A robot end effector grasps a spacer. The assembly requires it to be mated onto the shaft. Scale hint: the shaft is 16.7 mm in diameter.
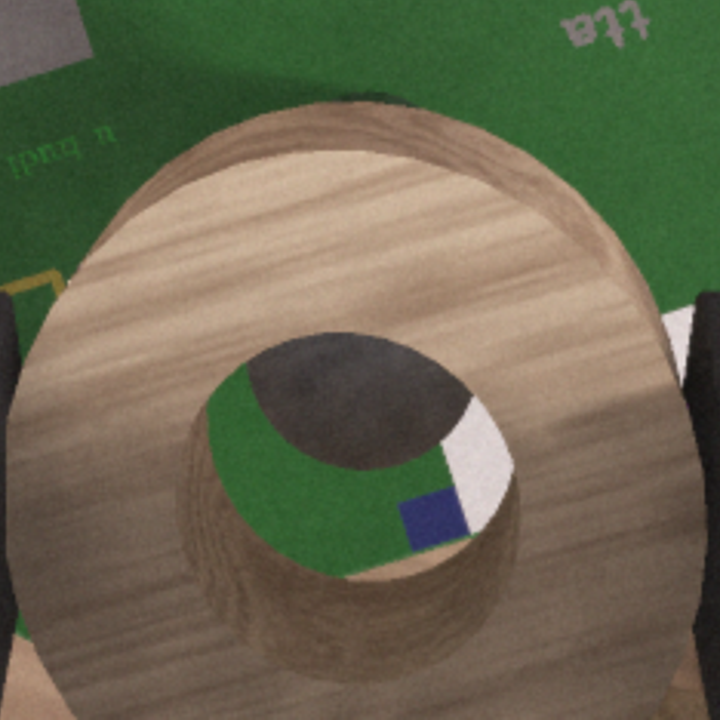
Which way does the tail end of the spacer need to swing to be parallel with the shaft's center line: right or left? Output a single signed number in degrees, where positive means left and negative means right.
-4

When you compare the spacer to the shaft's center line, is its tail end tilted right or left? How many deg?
Left, 4°

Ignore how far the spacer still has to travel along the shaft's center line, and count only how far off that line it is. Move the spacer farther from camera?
No

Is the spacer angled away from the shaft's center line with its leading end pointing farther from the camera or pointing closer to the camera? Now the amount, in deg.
Farther, 1°
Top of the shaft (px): [363, 353]
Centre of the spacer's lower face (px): [361, 422]
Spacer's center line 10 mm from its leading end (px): [347, 501]
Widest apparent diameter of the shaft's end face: 236 px
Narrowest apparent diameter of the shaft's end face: 231 px
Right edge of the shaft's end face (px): [480, 358]
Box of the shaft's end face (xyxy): [246, 236, 480, 469]
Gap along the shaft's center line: 1.7 mm
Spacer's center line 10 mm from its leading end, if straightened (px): [358, 505]
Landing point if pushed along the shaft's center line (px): [361, 409]
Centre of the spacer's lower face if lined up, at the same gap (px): [362, 365]
